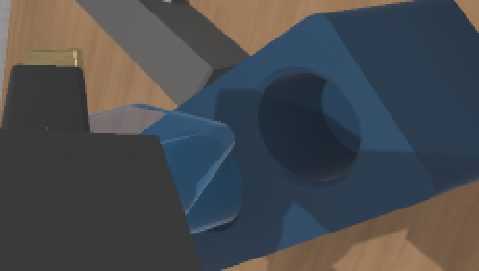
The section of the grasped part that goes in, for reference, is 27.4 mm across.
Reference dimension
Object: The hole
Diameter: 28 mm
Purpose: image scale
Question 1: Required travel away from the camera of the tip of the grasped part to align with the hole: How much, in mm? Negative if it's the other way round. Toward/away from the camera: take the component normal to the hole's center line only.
-3
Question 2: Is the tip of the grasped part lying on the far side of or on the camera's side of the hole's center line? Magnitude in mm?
far side, 3 mm
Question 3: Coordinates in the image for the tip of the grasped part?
(222, 136)
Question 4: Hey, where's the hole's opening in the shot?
(301, 127)
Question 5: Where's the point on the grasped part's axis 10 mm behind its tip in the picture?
(193, 146)
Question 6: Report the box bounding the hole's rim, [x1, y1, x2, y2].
[254, 72, 356, 181]
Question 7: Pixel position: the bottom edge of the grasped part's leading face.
(228, 149)
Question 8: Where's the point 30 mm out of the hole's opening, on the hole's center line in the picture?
(218, 148)
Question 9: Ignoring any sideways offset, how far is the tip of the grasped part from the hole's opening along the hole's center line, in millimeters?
24 mm
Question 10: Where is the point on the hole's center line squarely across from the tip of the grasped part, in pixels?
(236, 143)
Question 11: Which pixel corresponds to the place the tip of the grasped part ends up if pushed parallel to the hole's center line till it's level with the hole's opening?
(287, 120)
